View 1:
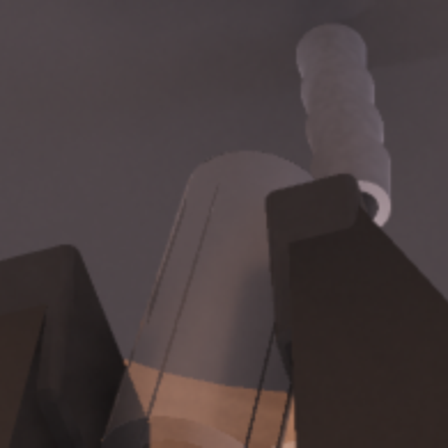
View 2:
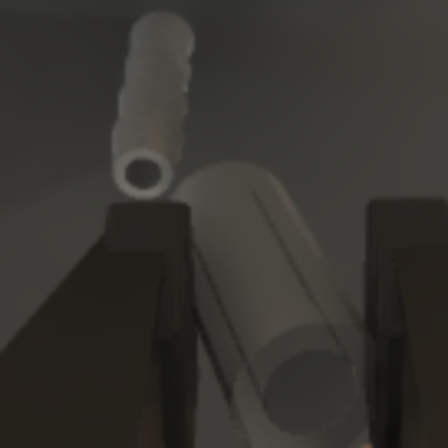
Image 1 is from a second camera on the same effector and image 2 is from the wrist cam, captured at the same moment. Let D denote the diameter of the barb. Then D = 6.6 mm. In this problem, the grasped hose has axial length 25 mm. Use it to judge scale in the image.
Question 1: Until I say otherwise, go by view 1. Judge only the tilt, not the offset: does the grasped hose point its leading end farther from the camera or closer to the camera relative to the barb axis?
Closer
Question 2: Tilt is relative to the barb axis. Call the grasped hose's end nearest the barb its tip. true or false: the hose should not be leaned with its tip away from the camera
false
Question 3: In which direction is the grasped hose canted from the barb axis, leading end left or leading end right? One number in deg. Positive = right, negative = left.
+14.2
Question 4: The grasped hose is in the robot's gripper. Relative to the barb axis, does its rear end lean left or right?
Left
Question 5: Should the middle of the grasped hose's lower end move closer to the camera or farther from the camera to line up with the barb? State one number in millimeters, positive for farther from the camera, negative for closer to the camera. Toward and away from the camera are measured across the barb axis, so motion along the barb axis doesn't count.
+2.5
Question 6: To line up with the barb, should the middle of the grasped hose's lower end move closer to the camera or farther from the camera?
Farther
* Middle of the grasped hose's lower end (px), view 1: [258, 204]
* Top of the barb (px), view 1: [357, 208]
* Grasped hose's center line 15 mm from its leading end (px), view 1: [218, 353]
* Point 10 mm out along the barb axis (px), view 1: [371, 287]
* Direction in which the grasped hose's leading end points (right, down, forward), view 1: [0.23, -0.54, 0.81]
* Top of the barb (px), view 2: [143, 173]
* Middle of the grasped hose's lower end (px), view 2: [225, 219]
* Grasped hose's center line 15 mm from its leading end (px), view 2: [271, 313]
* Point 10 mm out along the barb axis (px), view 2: [133, 243]
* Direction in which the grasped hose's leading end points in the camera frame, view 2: [-0.26, -0.29, 0.92]
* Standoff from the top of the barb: 1.6 mm
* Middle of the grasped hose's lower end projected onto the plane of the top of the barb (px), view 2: [225, 208]
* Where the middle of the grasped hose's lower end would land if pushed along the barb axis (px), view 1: [257, 192]
